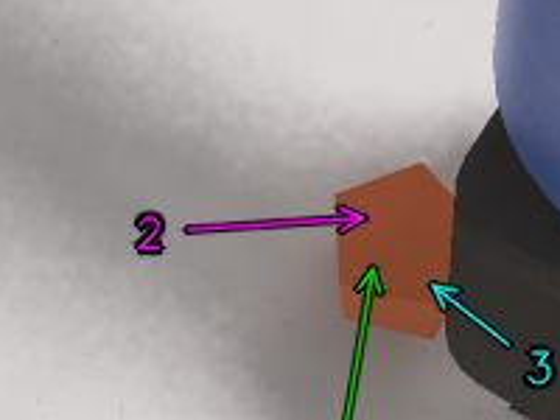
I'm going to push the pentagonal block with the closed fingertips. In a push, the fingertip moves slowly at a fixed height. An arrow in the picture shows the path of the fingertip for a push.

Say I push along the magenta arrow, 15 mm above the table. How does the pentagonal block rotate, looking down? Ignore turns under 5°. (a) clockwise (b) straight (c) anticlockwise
a

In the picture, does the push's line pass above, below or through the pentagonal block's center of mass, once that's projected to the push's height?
Above it

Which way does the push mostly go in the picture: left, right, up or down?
right

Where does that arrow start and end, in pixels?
From (187, 229) to (362, 217)
